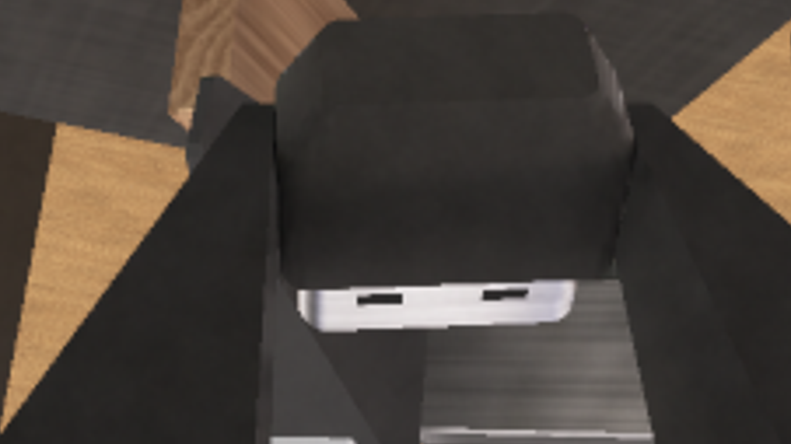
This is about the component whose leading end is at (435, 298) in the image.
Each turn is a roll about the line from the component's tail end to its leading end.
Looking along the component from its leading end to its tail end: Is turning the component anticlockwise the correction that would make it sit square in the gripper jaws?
Yes
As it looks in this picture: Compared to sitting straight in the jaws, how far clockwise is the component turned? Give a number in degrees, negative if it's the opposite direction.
-2
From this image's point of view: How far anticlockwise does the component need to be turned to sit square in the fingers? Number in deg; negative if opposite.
-2
